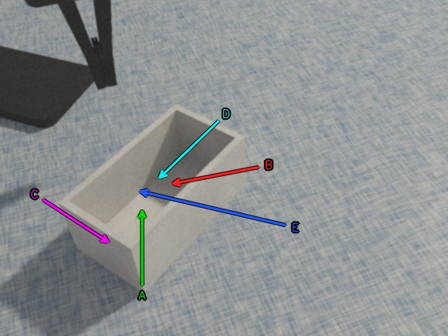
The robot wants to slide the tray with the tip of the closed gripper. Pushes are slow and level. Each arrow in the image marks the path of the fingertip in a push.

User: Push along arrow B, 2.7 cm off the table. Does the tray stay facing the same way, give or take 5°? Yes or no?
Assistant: No
